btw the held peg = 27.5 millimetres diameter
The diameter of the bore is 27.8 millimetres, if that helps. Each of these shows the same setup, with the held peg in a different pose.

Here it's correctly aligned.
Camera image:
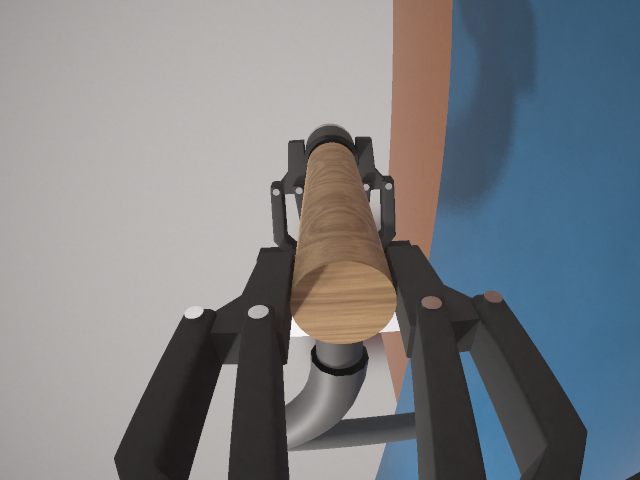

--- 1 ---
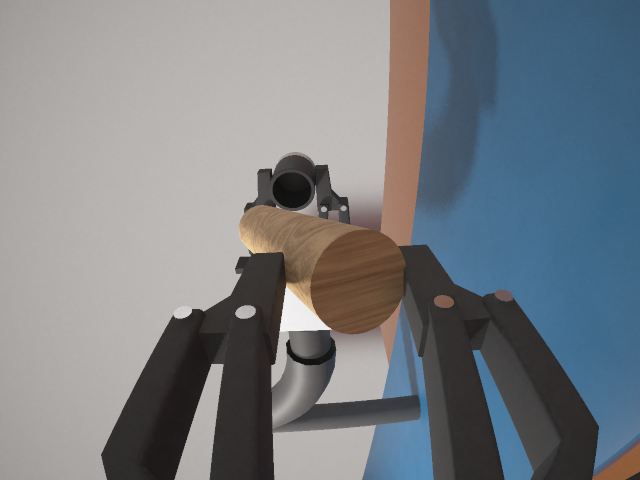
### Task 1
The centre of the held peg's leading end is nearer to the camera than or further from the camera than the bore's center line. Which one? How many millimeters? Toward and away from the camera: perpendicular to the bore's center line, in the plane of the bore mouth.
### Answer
Further, 5 mm

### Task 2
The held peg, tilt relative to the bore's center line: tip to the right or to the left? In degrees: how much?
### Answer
Left, 15 degrees

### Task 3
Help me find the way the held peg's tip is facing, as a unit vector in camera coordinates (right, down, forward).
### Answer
[-0.36, -0.14, 0.92]

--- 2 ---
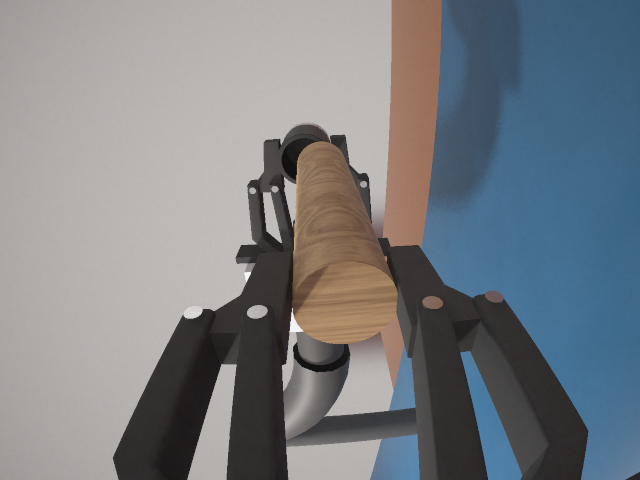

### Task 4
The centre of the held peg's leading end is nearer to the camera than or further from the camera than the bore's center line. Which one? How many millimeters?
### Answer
Nearer, 2 mm

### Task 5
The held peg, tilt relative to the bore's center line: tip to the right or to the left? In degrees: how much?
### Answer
Left, 3 degrees

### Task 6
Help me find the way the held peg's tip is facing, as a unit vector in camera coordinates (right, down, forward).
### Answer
[-0.05, -0.49, 0.87]
